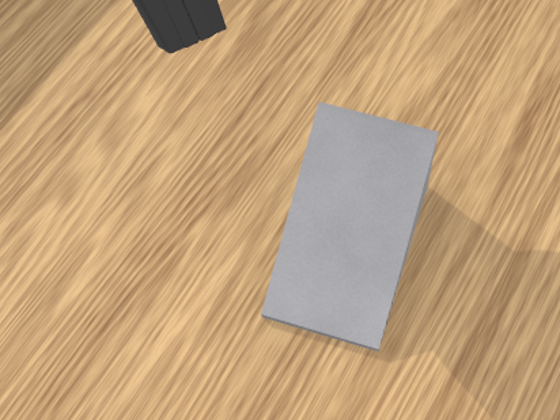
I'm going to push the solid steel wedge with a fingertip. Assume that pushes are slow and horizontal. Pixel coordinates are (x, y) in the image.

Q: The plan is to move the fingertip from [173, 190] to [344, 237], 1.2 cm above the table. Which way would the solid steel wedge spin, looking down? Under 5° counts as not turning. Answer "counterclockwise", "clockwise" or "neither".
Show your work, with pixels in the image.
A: In the image, it goes mostly right.
The center of mass is at [356, 210].
The push's line passes below the center of mass.
Pushing right, below the center of mass, turns it counterclockwise.
Answer: counterclockwise
